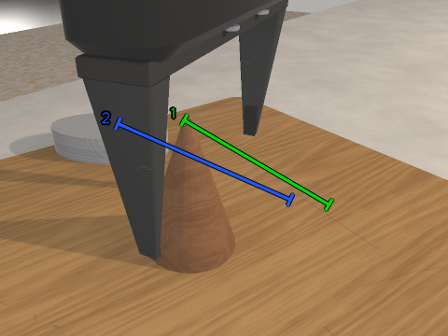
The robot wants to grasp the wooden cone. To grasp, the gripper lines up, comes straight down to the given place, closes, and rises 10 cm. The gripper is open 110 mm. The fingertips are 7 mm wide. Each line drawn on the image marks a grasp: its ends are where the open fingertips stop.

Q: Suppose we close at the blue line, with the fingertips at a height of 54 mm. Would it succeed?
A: Yes
